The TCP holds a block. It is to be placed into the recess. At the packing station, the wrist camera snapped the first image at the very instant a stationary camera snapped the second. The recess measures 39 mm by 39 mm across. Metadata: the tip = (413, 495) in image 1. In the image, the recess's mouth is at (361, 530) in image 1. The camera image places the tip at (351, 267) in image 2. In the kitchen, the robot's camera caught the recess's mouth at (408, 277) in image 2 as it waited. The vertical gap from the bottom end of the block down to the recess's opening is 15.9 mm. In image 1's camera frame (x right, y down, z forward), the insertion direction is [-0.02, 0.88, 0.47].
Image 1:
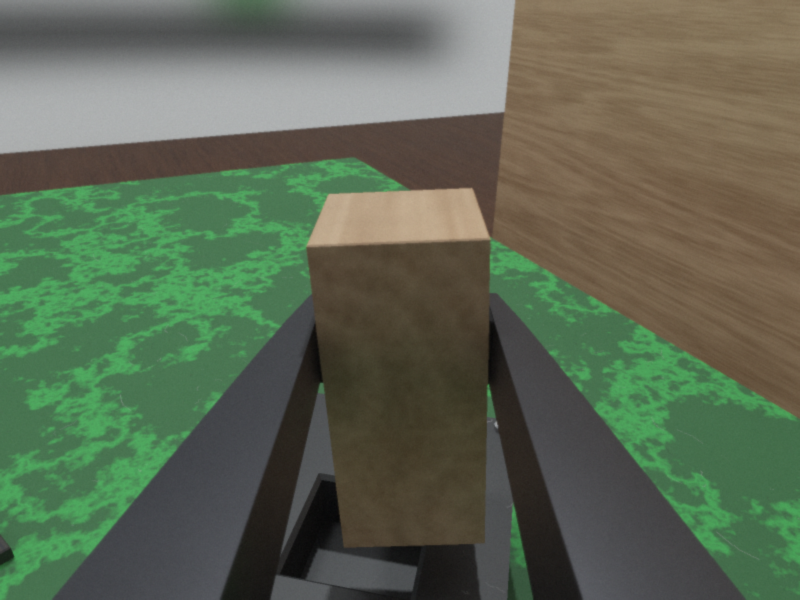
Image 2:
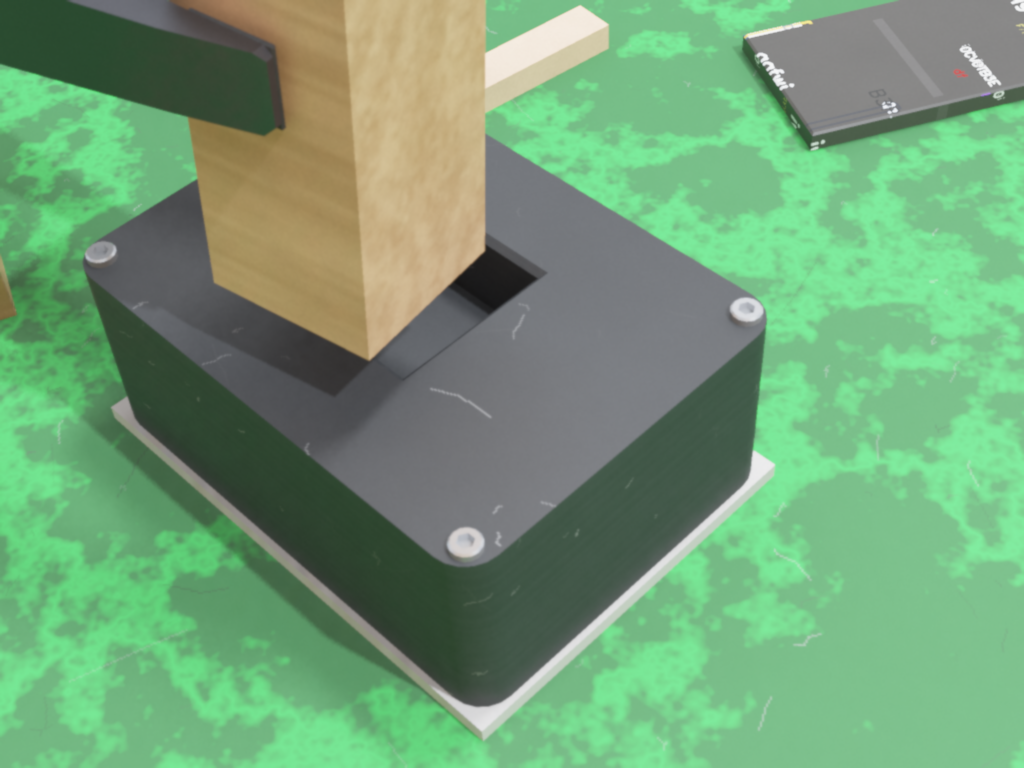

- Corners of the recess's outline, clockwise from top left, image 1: (321, 476), (432, 494), (410, 596), (278, 570)
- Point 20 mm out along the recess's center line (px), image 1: (360, 482)
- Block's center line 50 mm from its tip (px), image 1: (406, 352)
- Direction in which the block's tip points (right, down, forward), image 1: [0.04, 0.89, 0.45]
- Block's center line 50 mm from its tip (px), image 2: (334, 55)
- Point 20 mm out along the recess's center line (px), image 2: (398, 207)
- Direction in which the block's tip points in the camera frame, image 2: [-0.01, 0.70, 0.72]
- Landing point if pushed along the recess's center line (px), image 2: (360, 323)
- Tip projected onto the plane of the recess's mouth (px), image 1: (412, 532)
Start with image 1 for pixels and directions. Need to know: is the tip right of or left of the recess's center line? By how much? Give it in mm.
Right, 16.0 mm
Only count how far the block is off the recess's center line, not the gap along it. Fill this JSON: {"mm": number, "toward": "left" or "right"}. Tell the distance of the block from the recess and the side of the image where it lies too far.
{"mm": 16.0, "toward": "right"}
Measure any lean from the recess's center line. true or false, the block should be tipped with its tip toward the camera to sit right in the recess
false
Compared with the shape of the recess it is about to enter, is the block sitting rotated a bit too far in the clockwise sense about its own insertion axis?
No
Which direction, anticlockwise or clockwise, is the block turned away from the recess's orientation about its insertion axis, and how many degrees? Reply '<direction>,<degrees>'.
anticlockwise,11
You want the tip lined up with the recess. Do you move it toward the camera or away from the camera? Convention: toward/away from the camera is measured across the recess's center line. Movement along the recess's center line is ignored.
Away
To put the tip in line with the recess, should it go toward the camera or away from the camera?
Away
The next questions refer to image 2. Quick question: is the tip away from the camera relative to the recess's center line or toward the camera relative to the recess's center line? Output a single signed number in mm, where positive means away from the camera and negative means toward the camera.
-11.4
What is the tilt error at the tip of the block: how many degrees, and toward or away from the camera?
2° toward the camera
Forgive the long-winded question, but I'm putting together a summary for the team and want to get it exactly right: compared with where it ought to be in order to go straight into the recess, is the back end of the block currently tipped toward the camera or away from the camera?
Away
